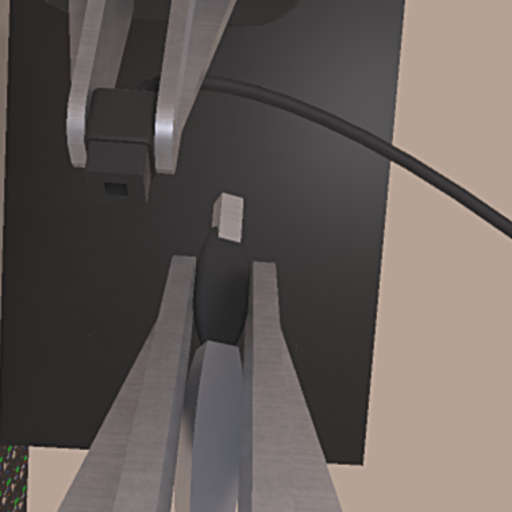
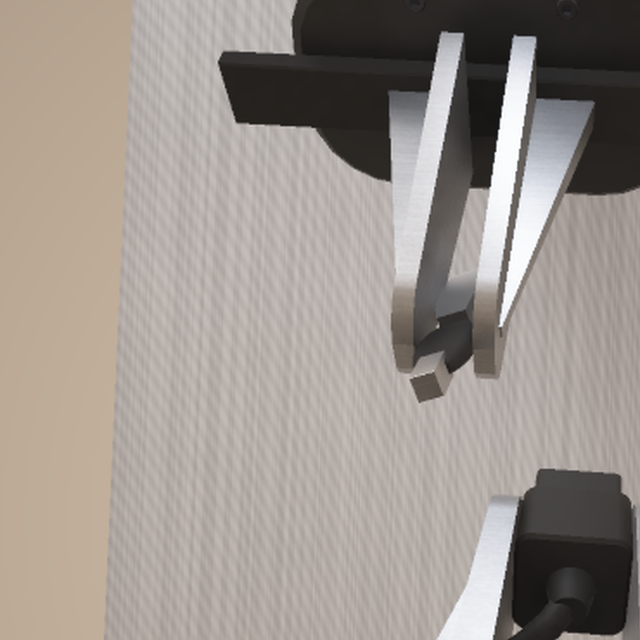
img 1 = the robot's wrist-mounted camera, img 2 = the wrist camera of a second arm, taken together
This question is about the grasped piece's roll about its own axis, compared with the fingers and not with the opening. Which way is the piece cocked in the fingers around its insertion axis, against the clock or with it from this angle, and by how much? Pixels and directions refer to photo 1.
With the clock, 20°

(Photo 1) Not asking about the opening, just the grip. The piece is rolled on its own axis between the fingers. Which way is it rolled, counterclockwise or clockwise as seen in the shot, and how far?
Clockwise, 20°

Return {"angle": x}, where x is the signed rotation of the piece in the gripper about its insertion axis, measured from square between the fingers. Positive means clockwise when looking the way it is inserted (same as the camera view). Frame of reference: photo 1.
{"angle": 20}

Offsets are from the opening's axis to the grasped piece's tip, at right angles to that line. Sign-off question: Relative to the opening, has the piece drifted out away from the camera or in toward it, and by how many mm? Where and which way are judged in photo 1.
In toward the camera, 18.1 mm

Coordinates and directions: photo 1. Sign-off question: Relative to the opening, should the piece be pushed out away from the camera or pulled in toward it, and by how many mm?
Out away from the camera, 18.1 mm

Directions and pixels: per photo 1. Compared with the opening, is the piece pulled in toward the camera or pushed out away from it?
Pulled in

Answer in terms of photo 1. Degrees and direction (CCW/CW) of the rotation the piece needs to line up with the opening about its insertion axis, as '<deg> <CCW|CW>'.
20 CCW

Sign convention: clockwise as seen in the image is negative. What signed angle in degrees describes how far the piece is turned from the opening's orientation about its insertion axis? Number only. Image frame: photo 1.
-20

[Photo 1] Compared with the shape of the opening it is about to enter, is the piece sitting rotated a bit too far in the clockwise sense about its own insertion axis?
Yes

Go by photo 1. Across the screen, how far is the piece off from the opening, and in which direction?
25.5 mm to the right
